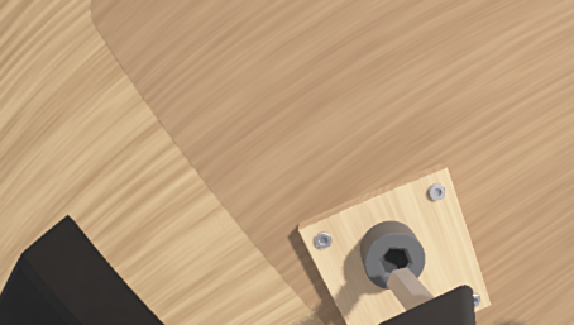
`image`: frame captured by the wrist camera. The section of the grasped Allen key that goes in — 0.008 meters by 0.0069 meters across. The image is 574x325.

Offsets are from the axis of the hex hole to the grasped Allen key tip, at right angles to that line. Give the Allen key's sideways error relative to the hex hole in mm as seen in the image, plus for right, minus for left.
-0.8 mm
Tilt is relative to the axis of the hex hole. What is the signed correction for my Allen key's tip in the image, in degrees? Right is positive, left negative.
8°
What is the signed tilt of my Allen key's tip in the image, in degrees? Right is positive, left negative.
-8°
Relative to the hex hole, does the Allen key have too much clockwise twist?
No.
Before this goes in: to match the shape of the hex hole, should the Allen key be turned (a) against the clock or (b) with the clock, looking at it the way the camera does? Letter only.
b
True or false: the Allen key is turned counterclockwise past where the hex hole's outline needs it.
True
